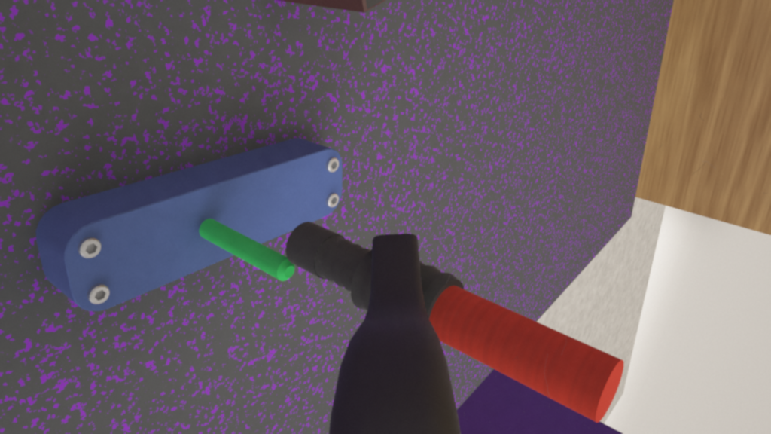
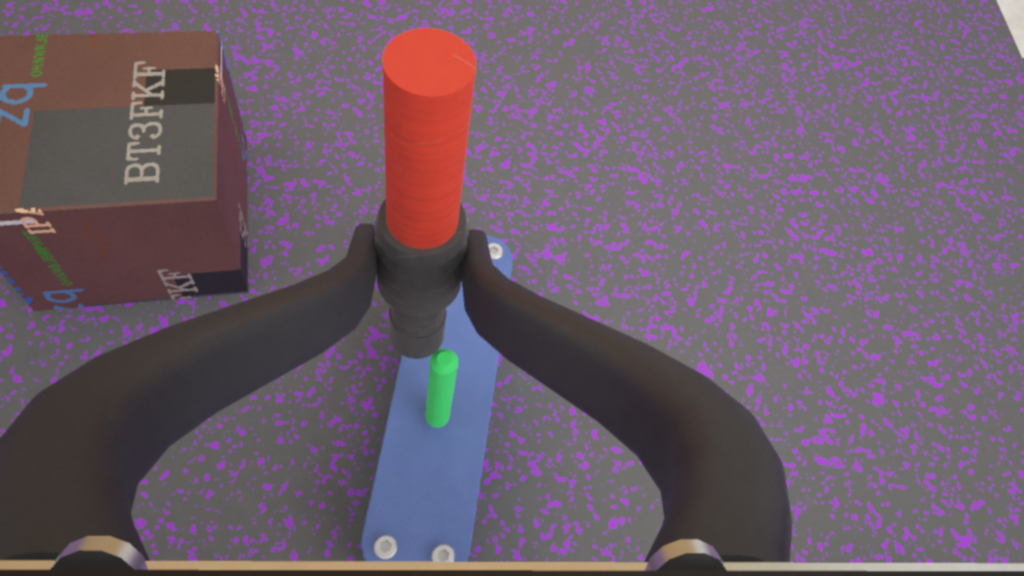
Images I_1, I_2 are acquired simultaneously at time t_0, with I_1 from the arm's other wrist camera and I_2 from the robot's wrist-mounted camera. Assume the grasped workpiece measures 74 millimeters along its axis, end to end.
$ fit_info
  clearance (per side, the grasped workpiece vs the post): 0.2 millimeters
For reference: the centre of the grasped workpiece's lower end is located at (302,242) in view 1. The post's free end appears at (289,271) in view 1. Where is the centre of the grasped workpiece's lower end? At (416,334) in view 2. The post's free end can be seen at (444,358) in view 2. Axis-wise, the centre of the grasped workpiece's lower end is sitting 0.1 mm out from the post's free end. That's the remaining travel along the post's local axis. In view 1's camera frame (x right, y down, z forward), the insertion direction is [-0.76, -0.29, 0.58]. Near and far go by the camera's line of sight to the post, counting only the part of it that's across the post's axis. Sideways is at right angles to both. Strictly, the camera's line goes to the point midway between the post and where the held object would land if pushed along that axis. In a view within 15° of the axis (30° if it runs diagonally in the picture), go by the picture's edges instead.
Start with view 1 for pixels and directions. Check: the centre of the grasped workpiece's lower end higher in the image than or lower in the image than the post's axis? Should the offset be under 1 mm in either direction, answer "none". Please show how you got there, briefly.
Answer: Leading end at (302,242), post at (289,271)
Gap along the axis ≈ 0.1 mm
Pushed straight on, it lands at (301,242)
Its miss has a component of 31.7 px up in the image
Scale that way ≈ 4.29 px/mm
Offset = 31.7 / 4.29 = 7.4 mm
=> Higher

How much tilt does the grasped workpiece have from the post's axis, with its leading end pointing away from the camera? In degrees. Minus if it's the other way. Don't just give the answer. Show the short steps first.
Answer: Leading end at (302,242)
50 mm back along its center line: (484,330)
If it were straight, that would be at (484,330)
The difference has a component of 0.0 px away from the camera
At about 2.06 px/mm, that's 0.0 / 2.06 = 0.0 mm
Its rear end leans asin(0.0 / 50) = 0° that way
=> 0
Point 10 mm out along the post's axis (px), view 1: (319,287)
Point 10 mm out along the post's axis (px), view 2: (447,336)
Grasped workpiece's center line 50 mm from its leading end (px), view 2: (423,183)
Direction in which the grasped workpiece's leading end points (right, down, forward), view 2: [-0.13, 0.50, 0.86]
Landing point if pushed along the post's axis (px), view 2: (416,335)

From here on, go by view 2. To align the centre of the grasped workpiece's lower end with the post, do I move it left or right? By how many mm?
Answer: Right, 5.8 mm

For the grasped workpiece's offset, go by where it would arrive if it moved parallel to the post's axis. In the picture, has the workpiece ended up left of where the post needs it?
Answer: Yes
